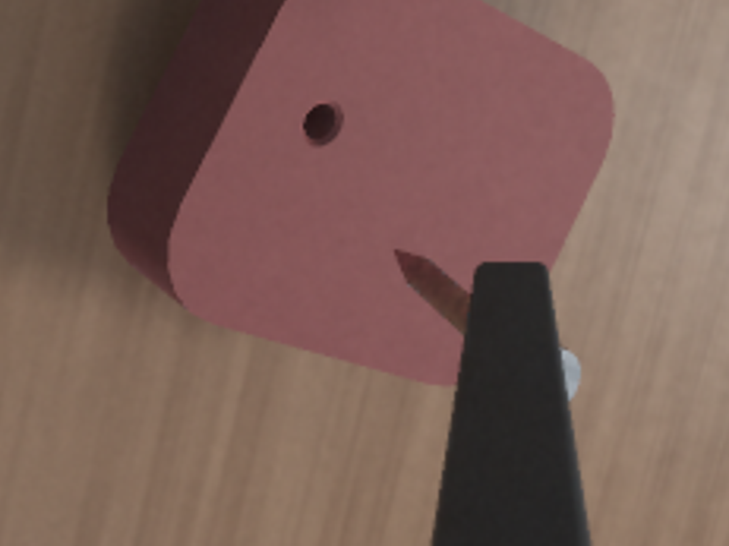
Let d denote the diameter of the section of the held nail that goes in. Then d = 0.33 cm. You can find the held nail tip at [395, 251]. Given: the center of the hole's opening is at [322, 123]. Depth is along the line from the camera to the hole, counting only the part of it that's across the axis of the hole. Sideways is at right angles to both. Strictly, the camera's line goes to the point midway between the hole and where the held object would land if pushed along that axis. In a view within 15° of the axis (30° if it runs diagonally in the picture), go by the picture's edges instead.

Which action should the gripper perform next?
Swing the held nail's back end 6° toward the top of the picture and 5° further from the camera, pivoting on its tip. Shift the held nail 7.4 mm toward the top of the picture and 4.8 mm nearer to the camera. Then slide it straight in.
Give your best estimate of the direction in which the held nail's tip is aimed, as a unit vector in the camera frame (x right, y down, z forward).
[-0.57, -0.31, 0.76]
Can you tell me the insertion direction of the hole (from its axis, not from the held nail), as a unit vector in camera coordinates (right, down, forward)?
[-0.67, -0.26, 0.69]
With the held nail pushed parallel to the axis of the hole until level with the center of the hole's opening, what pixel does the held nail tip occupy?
[314, 200]
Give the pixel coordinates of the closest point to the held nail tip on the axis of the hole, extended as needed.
[405, 170]
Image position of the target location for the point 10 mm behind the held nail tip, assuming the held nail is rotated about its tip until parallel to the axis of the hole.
[456, 290]
